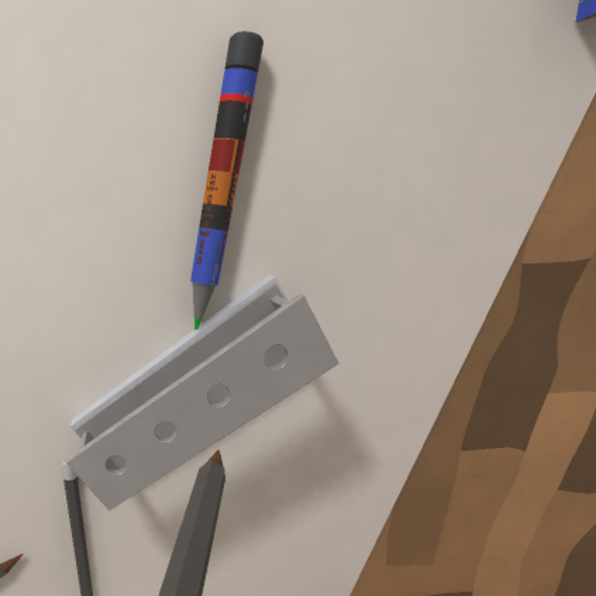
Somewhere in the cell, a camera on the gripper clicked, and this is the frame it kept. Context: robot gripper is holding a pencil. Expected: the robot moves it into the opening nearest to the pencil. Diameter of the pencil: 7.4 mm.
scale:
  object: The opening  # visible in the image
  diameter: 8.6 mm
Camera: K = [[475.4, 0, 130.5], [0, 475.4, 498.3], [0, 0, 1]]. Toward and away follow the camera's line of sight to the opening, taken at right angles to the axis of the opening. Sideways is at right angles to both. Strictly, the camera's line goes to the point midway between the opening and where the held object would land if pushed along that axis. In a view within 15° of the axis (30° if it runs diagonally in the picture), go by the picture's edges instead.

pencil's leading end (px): (218, 451)
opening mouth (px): (218, 396)
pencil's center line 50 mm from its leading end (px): (192, 551)
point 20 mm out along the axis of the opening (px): (228, 414)
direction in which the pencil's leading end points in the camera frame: [0.26, -0.48, 0.84]
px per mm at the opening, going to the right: 2.7
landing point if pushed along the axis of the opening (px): (196, 395)
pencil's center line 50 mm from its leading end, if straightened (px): (260, 557)
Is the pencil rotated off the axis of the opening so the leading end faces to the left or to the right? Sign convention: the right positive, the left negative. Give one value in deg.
13
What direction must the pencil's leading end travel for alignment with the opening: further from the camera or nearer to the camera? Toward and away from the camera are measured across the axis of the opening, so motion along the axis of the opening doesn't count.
further
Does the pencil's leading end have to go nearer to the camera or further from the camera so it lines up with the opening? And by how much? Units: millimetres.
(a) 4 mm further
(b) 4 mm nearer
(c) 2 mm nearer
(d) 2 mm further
a
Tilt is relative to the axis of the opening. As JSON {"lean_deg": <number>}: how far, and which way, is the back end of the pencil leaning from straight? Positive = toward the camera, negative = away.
{"lean_deg": 7}
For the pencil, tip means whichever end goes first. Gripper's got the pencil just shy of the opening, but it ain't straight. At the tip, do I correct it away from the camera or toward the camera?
Toward
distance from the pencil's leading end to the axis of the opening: 8 mm
